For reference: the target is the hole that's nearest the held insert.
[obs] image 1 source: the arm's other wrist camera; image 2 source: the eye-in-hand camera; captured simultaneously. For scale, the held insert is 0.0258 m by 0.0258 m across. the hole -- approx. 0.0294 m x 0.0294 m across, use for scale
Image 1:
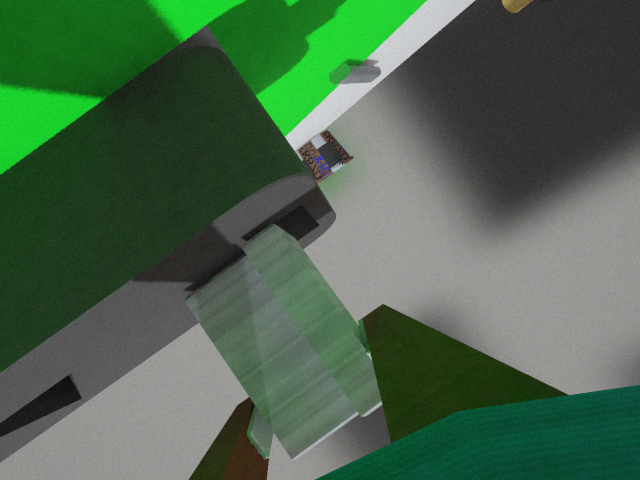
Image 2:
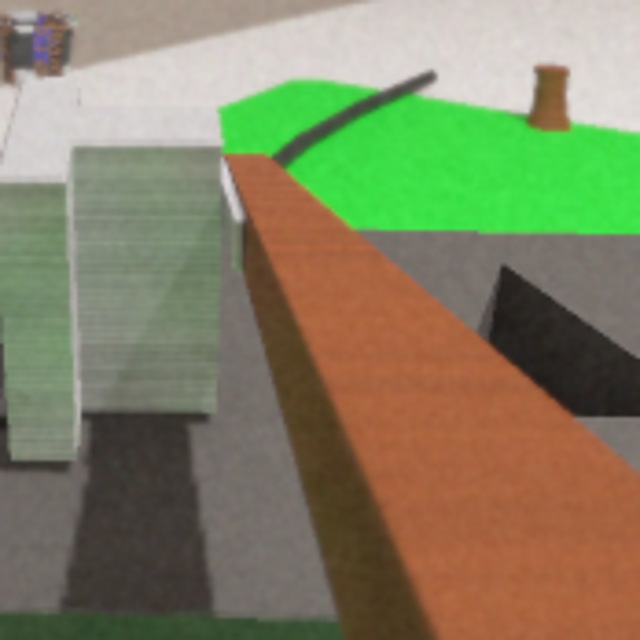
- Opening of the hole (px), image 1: (260, 252)
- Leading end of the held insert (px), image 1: (237, 264)
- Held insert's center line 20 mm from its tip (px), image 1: (289, 339)
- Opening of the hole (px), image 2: (88, 348)
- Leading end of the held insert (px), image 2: (118, 388)
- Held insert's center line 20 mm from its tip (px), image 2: (116, 263)
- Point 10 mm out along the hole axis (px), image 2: (88, 292)
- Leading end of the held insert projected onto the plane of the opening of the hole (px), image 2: (118, 394)
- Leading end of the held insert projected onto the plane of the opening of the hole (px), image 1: (234, 260)
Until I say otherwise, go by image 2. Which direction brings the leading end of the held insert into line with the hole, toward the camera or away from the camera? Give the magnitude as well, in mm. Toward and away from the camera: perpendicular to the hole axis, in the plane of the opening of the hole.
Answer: 8.6 mm away
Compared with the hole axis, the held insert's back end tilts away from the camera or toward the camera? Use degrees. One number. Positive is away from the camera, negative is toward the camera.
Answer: 2
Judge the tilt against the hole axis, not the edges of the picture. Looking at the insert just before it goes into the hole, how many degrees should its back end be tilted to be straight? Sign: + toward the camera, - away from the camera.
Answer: +2°
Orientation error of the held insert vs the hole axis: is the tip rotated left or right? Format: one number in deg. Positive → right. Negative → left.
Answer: 1
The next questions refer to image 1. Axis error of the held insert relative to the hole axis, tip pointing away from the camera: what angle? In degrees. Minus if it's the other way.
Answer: -2
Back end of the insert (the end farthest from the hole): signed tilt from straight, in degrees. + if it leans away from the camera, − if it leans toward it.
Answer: 2°
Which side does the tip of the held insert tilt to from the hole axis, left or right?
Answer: Left
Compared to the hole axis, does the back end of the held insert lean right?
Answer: Yes
